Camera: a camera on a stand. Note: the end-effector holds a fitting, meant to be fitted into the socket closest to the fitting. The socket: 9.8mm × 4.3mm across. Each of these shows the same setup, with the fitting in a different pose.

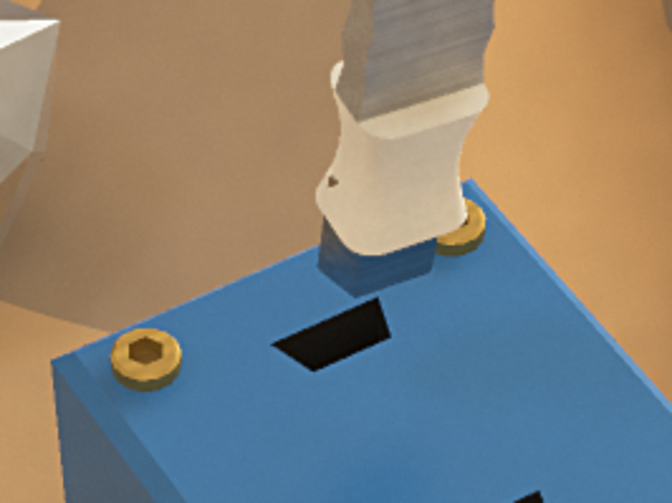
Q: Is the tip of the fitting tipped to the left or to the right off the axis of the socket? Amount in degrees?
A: Left, 5°

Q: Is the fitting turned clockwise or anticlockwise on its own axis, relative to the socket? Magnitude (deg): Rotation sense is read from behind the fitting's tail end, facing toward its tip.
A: Clockwise, 3°

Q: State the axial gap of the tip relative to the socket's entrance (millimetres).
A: 11.9 mm

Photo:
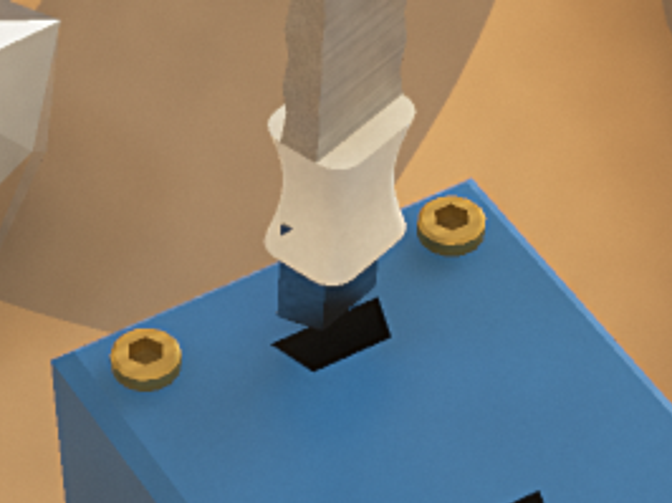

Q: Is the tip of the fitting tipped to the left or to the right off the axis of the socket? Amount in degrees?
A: Left, 2°

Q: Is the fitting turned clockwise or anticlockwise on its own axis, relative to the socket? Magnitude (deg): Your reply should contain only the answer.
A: Anticlockwise, 20°

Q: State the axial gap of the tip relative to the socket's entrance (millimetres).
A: 1.9 mm
